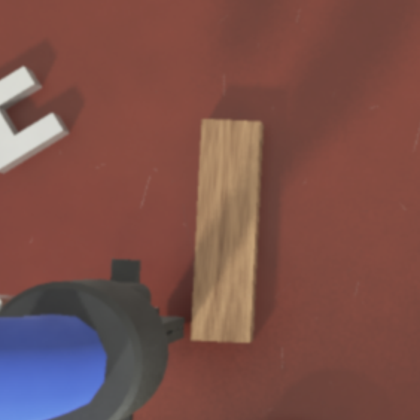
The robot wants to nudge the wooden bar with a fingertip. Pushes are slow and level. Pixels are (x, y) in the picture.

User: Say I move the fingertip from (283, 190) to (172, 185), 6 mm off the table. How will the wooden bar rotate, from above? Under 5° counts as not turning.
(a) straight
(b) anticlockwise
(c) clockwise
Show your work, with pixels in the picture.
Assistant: In the picture, it goes mostly left.
The center of mass is at (227, 231).
The push's line passes above the center of mass.
Pushing left, above the center of mass, turns it counterclockwise.
Answer: b
